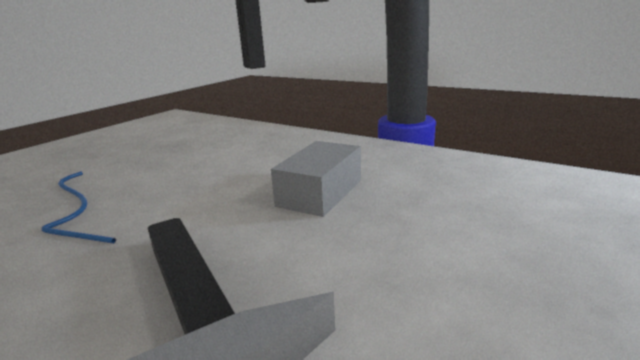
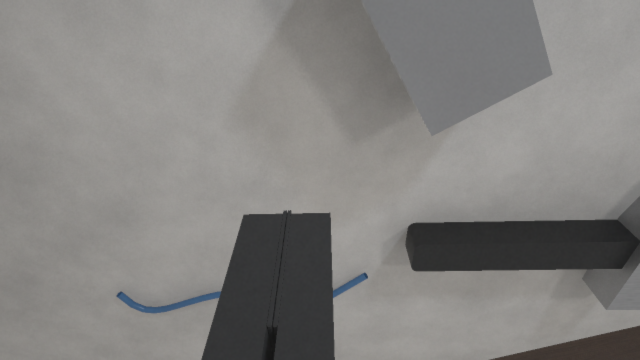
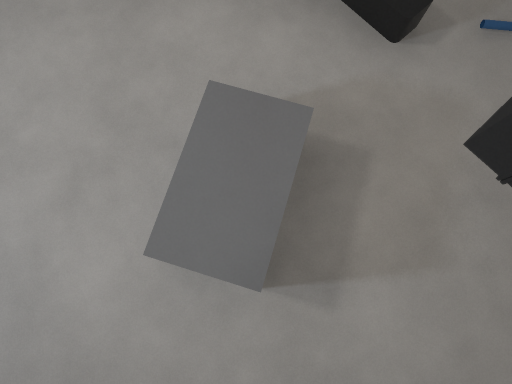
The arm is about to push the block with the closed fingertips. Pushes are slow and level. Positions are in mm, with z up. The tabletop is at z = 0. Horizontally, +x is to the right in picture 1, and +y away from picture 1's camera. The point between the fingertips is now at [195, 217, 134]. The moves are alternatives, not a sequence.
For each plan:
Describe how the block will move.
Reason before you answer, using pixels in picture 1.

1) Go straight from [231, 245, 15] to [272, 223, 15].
Center of mass: [319, 175]
Path: [297, 161] to [331, 166]
Looking along the push, its line passes 43 mm left of the center of mass.
Pushing on the left turns it clockwise.
Answer: It slides, and turns clockwise by about 25° (seen from above).

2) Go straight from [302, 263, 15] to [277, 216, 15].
Center of mass: [319, 175]
Path: [353, 153] to [335, 168]
Looking along the push, its line passes 1 mm left of the center of mass.
That leaves almost no lever to turn it.
Answer: It slides along with almost no turn.

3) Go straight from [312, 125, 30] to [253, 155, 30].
Center of mass: [319, 175]
Path: [375, 187] to [314, 177]
Looking along the push, its line passes 26 mm left of the center of mass.
Pushing on the left turns it clockwise.
Answer: It slides, and turns clockwise by about 25° (seen from above).

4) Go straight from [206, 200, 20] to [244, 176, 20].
Center of mass: [319, 175]
Path: [274, 172] to [306, 179]
Looking along the push, its line passes 13 mm right of the center of mass.
Pushing on the right turns it counterclockwise.
Answer: It slides, and turns counterclockwise by about 20° (seen from above).

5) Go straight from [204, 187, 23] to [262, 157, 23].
Center of mass: [319, 175]
Path: [270, 174] to [323, 183]
Looking along the push, its line passes 21 mm right of the center of mass.
Pushing on the right turns it counterclockwise.
Answer: It slides, and turns counterclockwise by about 45° (seen from above).
